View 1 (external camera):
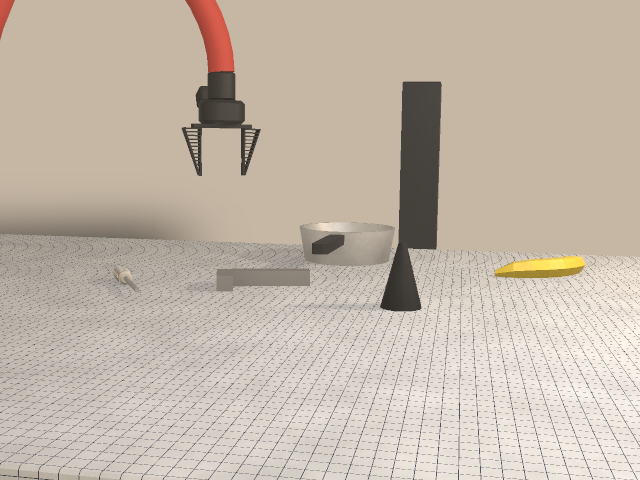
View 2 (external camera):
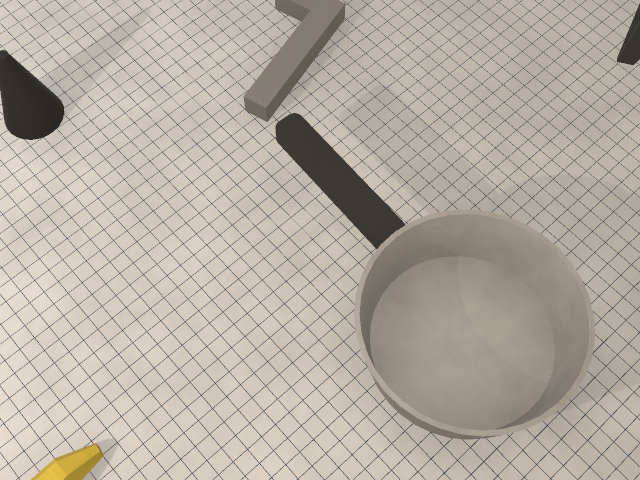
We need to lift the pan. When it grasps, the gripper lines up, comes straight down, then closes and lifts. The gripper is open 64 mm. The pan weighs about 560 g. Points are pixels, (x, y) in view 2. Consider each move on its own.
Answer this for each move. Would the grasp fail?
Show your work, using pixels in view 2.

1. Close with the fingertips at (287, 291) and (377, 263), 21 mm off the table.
Way in: a finger hits the pan at (384, 251).
Answer: Yes.

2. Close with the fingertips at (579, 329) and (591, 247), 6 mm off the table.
Way in: a finger hits the pan at (591, 310).
Answer: Yes.
